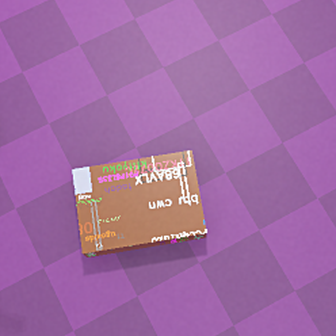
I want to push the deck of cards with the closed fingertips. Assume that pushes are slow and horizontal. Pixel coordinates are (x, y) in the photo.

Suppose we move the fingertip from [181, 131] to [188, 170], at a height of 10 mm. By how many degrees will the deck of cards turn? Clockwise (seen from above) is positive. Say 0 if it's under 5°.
18
